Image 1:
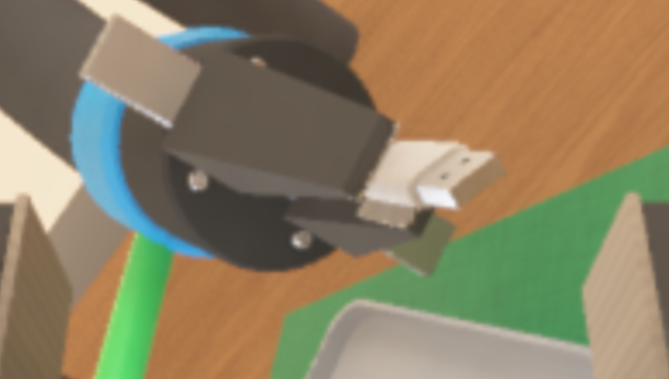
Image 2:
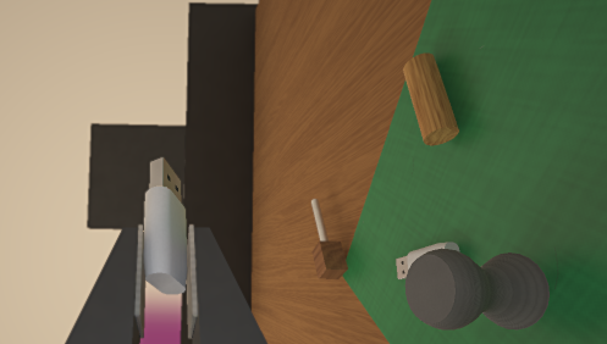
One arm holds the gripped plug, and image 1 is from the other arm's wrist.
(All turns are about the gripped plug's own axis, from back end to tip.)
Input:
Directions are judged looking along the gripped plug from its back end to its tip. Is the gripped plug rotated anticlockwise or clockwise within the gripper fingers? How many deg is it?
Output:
28 degrees anticlockwise
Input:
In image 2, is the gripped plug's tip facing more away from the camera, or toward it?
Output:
Away
